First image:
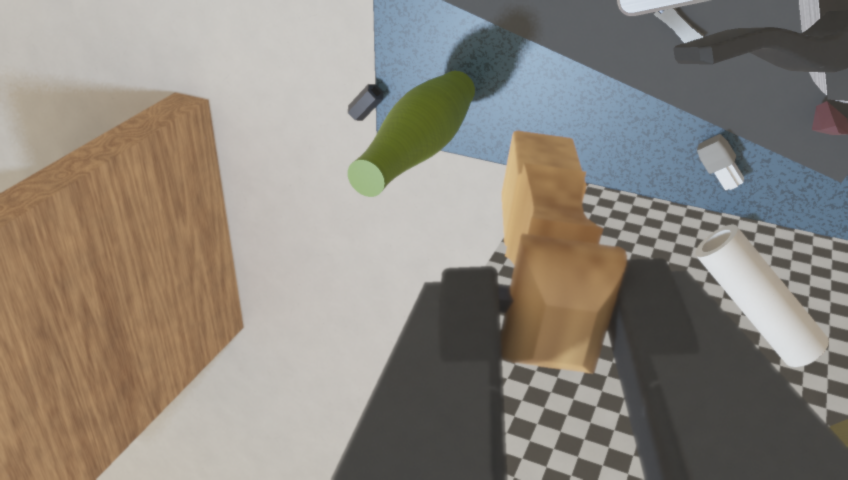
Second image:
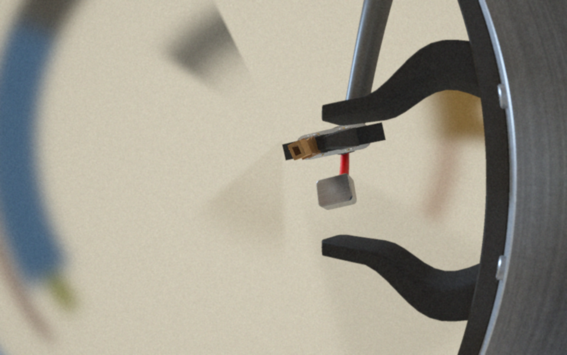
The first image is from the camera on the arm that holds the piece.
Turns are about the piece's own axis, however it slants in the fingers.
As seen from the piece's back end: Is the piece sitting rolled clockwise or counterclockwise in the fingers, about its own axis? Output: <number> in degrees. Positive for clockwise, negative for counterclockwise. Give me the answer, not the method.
12.1

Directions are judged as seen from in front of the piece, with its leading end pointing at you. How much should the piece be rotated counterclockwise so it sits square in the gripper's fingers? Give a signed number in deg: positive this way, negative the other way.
-12.1

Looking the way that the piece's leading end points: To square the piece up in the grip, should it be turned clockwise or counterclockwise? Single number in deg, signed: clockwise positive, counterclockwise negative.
-12.1

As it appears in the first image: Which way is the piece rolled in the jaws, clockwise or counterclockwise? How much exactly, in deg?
clockwise, 12.1 degrees

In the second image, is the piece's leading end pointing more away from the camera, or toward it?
toward

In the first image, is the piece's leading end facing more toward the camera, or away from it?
away
